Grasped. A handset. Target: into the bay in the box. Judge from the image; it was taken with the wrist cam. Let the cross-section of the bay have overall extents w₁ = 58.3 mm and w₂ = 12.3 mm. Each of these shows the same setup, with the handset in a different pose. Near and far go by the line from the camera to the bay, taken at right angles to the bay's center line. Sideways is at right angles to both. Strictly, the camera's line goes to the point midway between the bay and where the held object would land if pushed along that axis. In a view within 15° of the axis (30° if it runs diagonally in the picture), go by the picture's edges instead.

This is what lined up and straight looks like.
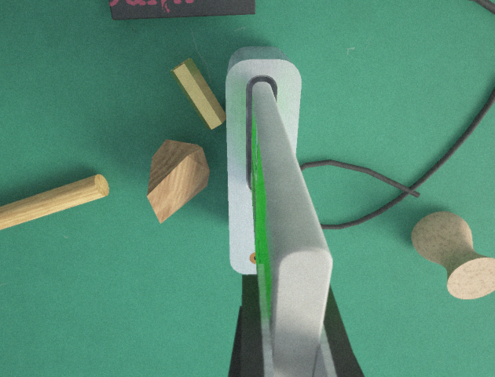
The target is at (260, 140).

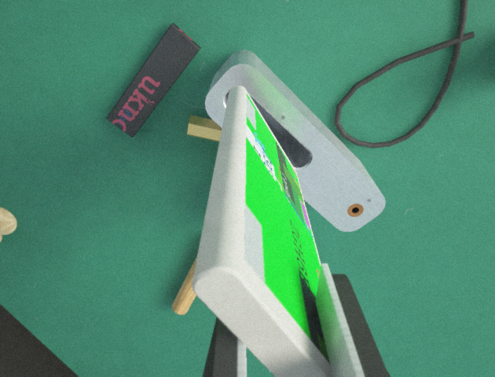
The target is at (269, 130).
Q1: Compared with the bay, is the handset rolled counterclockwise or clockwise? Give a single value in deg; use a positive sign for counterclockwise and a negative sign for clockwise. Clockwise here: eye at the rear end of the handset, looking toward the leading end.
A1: -15
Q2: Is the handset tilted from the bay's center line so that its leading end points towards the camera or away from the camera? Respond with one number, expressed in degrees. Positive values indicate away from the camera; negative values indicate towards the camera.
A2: 0
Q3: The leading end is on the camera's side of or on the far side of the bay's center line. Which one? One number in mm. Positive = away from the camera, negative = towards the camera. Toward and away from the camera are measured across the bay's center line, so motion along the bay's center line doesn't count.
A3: -3.9
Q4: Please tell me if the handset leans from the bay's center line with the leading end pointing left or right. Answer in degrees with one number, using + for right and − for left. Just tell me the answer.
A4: 0
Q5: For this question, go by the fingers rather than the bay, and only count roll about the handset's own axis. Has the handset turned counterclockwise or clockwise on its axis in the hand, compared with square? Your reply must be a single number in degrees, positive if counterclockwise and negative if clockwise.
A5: +32
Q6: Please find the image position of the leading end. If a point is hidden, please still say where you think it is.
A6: (264, 136)
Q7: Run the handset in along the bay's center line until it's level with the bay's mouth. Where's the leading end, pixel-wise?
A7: (263, 124)

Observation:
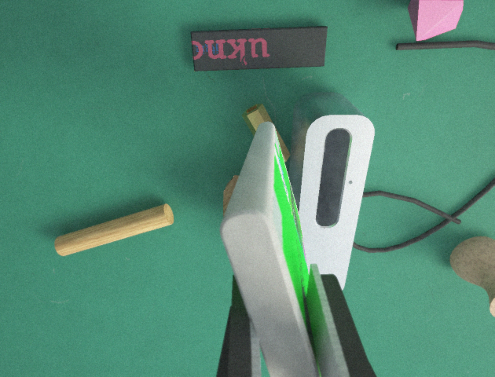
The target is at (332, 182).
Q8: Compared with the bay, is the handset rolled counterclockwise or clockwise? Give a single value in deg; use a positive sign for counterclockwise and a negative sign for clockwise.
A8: +17
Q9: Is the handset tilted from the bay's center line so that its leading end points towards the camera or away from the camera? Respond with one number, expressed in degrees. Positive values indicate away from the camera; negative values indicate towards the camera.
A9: +12
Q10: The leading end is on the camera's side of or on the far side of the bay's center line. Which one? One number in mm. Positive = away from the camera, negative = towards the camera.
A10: -19.2
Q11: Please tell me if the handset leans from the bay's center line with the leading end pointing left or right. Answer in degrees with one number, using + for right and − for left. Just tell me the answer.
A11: +1
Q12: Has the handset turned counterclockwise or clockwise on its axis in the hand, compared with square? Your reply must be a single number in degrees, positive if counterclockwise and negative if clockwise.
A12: +17
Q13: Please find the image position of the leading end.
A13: (279, 175)
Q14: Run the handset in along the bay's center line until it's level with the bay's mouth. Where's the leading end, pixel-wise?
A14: (277, 168)

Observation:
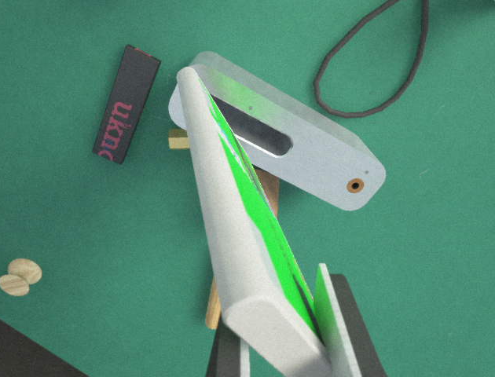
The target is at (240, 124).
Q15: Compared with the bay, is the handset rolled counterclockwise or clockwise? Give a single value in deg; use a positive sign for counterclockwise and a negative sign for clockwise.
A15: -32
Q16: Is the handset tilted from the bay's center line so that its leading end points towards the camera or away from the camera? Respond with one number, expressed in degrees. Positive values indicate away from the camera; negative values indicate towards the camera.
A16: -5
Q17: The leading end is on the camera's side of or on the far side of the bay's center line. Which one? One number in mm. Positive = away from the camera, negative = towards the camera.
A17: -5.7
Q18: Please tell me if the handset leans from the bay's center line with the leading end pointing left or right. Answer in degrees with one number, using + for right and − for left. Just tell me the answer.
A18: -12
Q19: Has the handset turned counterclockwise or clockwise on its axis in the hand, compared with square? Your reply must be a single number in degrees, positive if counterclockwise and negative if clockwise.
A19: +28
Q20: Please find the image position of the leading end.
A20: (215, 120)
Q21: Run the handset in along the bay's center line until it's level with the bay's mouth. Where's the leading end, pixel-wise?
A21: (217, 111)

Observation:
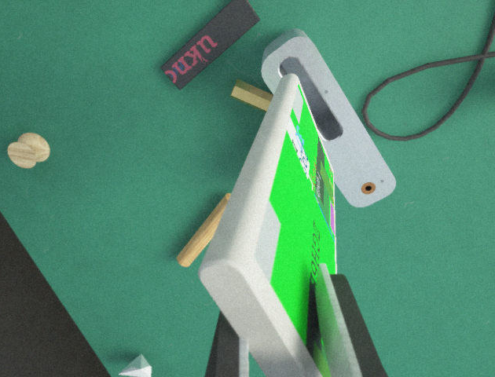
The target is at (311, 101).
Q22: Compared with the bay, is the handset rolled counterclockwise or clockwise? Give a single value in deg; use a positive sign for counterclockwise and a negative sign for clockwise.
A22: -12
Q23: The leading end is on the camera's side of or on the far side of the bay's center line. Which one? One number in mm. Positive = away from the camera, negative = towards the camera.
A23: -4.2
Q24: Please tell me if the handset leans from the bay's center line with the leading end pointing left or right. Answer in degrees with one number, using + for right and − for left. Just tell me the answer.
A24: +8
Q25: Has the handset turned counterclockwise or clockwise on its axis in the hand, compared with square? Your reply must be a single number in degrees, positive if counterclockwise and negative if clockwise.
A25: +26
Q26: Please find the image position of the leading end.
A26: (308, 130)
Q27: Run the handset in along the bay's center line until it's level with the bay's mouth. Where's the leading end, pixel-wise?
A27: (299, 98)

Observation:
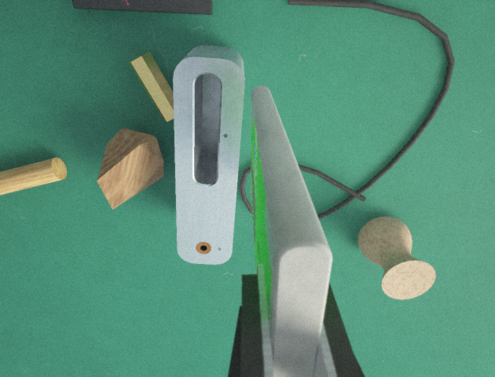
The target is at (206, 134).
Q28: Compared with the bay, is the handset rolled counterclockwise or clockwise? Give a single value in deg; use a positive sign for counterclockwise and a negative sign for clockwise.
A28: +4
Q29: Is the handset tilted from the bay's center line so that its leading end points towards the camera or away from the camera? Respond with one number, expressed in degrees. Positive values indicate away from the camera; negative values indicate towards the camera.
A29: +1
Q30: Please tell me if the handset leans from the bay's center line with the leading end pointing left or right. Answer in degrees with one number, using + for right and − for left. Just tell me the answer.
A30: 0
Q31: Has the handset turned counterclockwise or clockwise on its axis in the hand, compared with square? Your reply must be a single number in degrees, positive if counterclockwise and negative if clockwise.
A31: 0
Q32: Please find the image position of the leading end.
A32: (259, 143)
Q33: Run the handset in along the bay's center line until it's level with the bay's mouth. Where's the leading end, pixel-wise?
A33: (258, 136)

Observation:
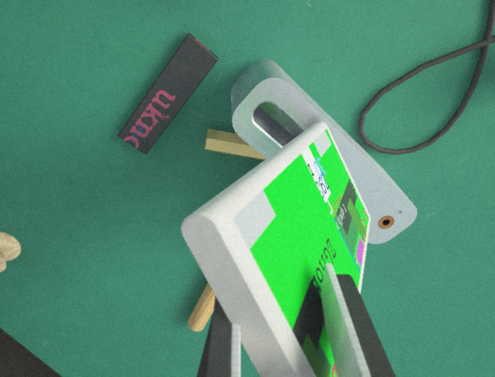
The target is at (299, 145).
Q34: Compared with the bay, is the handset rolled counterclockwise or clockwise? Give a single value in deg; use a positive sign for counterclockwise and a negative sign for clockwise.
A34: -16
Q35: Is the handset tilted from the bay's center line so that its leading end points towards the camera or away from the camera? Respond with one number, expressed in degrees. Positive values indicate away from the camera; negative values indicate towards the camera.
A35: +23
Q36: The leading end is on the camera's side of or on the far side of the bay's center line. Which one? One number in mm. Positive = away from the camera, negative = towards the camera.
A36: +17.3
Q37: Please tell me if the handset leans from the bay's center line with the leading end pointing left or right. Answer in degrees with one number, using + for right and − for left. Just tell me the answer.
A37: +15
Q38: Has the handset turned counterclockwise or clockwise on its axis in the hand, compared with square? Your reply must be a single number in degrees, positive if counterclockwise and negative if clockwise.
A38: +29
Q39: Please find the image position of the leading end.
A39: (340, 174)
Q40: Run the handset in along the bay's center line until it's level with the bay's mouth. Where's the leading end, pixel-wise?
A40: (333, 161)
